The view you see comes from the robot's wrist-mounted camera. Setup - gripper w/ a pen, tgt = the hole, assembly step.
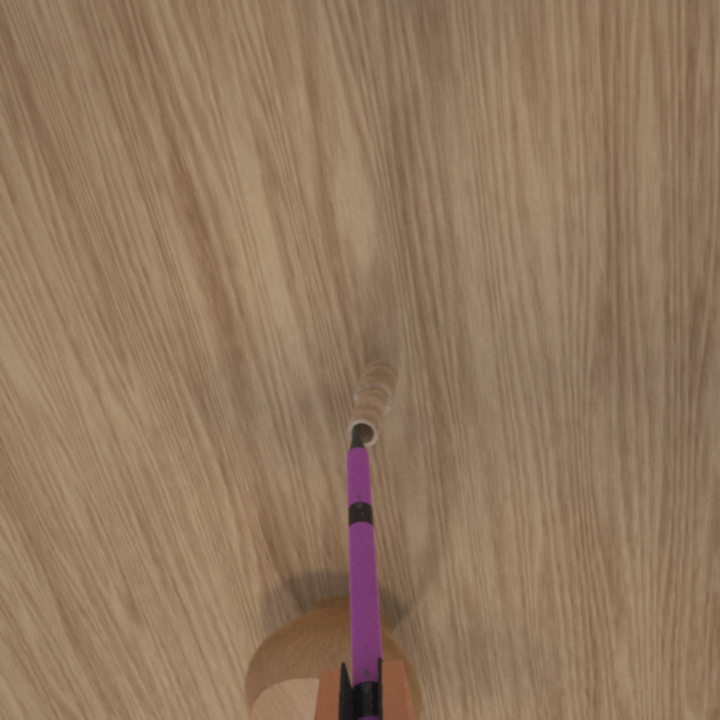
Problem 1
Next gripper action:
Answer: Swing the pen's rear end 14° left and 8° towards the camera, pivoting on its leading end. Shift the pen 3 mm right and 6 mm away from the camera. Then slide it straight in.

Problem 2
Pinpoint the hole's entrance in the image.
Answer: [362, 433]

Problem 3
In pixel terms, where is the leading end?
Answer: [356, 425]

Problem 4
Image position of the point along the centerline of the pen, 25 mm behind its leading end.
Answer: [358, 477]

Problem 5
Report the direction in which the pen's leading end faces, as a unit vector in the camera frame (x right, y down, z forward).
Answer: [-0.04, -0.57, 0.82]

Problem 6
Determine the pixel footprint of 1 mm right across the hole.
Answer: 2.8

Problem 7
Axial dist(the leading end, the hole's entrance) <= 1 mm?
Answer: no

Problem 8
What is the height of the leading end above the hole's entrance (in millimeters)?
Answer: 6

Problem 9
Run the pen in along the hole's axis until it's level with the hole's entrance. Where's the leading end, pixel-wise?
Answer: [359, 416]

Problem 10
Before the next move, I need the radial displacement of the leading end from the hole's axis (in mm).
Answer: 7
